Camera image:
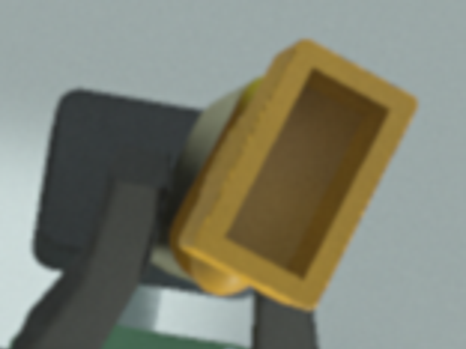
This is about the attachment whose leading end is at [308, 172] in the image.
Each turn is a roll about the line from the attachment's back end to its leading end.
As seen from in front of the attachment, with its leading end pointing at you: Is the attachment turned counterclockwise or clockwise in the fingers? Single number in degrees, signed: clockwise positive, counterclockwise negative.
18.5
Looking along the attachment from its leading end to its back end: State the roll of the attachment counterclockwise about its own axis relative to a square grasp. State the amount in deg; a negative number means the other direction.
-18.5
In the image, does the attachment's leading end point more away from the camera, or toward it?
toward
